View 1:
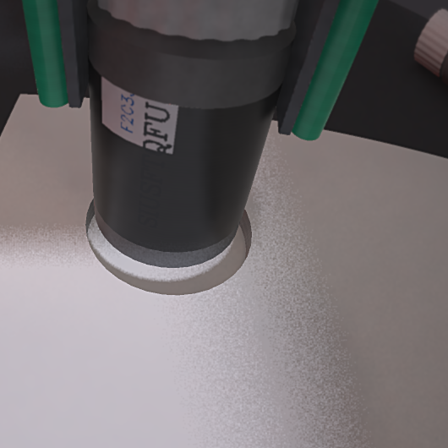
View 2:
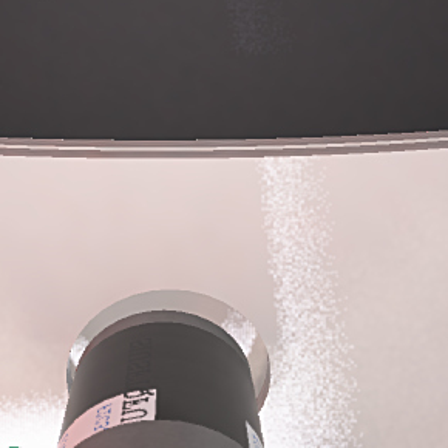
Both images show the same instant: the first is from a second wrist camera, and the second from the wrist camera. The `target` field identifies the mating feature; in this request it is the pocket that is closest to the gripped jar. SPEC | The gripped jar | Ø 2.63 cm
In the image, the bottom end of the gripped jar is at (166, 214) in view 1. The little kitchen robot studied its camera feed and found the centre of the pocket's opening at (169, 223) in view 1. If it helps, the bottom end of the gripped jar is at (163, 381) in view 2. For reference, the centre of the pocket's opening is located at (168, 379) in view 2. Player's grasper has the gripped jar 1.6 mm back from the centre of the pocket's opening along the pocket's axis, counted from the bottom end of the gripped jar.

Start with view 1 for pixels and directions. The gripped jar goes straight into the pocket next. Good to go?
Yes. It's lined up and straight, so guide it straight in.
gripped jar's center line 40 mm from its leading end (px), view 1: (192, 13)
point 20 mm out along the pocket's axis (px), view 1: (181, 141)
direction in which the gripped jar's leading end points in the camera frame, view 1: [-0.02, 0.53, 0.85]
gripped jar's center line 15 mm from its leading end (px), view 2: (161, 430)
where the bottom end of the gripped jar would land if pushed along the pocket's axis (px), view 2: (163, 376)
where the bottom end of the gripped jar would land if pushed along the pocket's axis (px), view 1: (165, 220)
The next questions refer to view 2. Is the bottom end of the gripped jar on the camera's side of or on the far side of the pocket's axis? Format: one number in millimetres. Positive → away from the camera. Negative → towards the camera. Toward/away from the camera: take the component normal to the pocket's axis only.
-0.5
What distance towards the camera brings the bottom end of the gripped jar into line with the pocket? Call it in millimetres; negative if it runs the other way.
-0.5
